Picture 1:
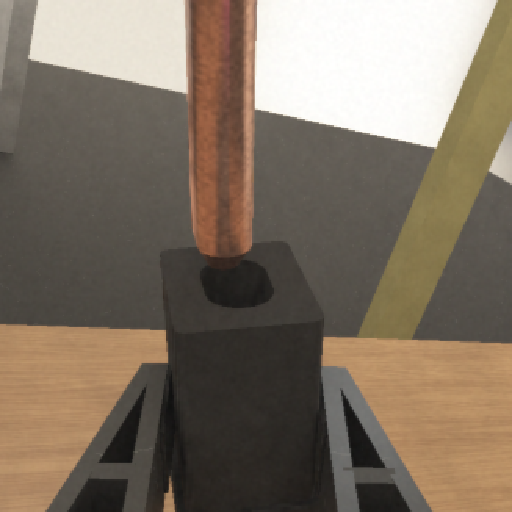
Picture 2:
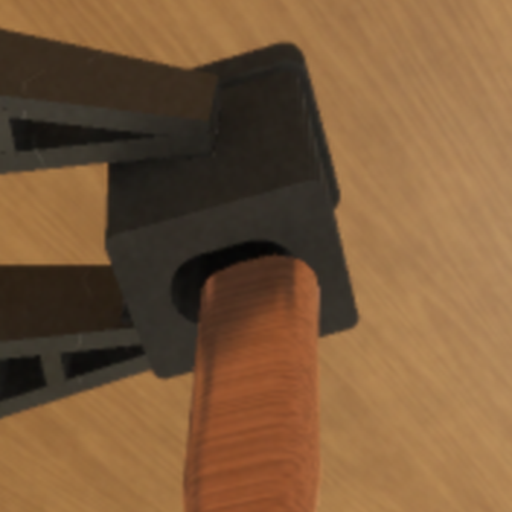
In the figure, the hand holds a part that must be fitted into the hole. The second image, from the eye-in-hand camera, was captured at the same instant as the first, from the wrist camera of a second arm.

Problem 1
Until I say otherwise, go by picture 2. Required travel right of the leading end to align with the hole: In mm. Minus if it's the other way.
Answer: -3.3

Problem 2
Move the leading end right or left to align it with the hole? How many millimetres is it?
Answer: 3.3 mm left

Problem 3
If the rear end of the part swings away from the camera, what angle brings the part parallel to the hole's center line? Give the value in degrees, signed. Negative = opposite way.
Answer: -1

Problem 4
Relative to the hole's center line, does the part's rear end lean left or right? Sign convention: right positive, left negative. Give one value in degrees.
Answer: -5

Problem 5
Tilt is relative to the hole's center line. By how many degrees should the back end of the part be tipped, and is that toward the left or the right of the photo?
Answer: 5°, toward the right.

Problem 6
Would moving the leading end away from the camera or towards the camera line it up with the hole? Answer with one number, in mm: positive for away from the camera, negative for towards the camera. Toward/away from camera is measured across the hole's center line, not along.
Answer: 2.5

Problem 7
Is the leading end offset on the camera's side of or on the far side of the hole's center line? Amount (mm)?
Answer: 2.5 mm to the camera's side

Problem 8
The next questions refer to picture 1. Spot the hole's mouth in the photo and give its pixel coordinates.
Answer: (236, 282)

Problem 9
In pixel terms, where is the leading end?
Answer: (221, 255)

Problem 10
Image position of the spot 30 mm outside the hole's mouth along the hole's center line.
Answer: (233, 90)

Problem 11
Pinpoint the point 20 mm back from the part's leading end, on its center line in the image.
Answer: (220, 136)

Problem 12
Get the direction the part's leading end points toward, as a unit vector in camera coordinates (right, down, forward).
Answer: [-0.02, 0.77, 0.63]

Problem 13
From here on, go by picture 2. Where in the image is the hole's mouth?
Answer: (235, 283)

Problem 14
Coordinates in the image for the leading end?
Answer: (260, 276)

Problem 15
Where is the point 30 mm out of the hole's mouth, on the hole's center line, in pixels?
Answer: (248, 413)

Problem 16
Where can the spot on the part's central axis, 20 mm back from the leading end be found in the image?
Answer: (256, 364)

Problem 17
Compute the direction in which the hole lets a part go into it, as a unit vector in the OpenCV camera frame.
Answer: [-0.08, -0.61, 0.79]

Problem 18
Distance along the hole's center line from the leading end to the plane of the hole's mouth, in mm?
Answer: 3.2 mm

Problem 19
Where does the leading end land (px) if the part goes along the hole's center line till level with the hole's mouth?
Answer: (258, 264)

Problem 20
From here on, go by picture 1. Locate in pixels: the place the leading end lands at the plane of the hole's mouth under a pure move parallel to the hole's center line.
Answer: (221, 273)

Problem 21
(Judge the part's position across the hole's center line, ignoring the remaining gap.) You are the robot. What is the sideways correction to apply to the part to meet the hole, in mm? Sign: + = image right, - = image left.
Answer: +2.3 mm

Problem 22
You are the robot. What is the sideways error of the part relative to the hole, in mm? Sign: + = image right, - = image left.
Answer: -2.3 mm
